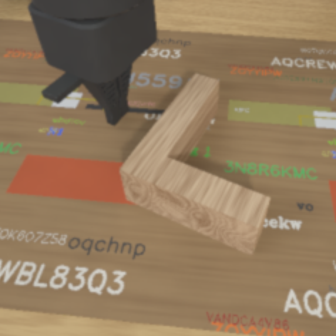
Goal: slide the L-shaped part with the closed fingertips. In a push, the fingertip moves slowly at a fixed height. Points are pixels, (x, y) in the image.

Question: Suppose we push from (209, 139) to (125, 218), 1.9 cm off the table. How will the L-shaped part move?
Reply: It slides along with almost no turn.
